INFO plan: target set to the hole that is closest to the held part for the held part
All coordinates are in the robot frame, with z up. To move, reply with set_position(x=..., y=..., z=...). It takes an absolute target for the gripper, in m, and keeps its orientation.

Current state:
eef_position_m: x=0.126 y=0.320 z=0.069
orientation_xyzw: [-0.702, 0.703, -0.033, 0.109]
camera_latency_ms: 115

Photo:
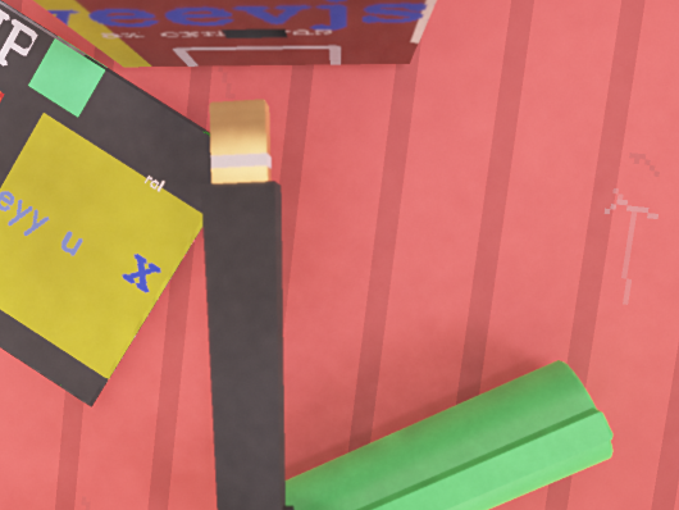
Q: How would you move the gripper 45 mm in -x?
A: set_position(x=0.081, y=0.320, z=0.069)
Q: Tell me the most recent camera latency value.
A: 115 ms
